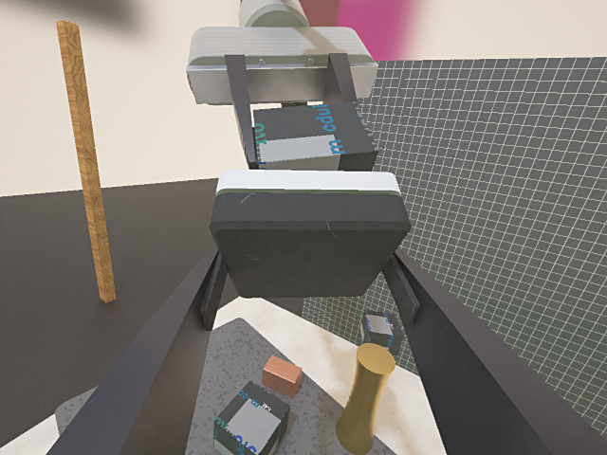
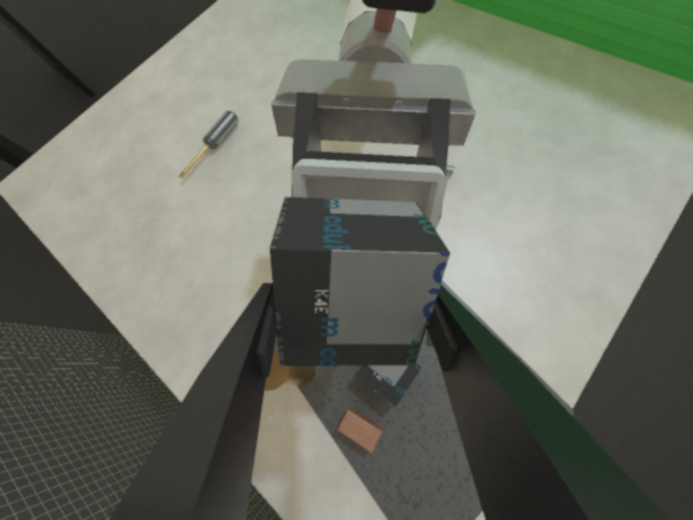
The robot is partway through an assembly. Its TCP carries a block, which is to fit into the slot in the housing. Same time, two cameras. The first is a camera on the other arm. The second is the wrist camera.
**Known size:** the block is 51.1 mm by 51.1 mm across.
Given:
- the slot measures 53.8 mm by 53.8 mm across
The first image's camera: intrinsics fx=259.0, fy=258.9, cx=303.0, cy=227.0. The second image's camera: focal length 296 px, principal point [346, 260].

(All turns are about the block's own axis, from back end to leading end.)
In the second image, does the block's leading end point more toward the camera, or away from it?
away
